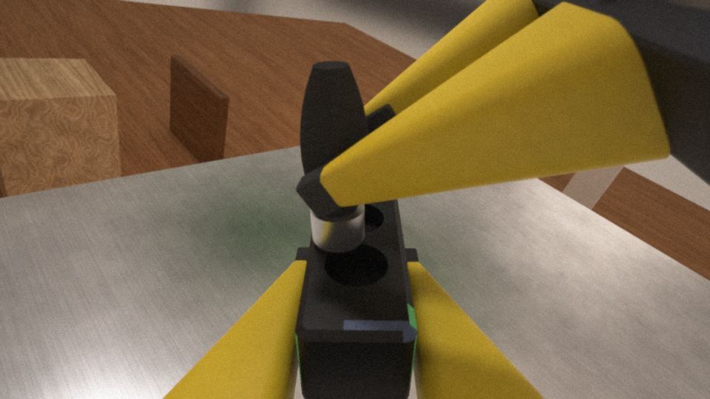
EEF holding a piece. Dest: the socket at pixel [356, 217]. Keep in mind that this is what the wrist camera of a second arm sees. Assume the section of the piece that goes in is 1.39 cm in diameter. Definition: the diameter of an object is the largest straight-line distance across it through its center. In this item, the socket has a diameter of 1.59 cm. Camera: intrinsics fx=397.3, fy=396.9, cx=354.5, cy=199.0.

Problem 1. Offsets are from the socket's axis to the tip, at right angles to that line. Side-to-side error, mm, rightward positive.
-5.0 mm
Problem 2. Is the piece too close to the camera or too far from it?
Too close
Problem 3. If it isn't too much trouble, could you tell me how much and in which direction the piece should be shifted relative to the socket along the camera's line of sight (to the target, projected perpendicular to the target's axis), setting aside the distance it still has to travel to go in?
10.5 mm away from the camera
